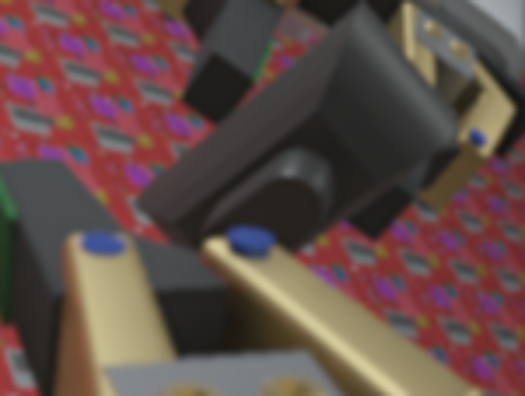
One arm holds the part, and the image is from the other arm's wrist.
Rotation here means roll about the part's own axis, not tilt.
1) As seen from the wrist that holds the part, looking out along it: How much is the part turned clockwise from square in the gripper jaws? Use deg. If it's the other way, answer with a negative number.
-13

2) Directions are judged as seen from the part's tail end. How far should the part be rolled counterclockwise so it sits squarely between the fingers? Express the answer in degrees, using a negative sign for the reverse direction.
-13

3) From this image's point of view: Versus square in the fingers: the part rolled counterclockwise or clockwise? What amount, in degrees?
clockwise, 13 degrees
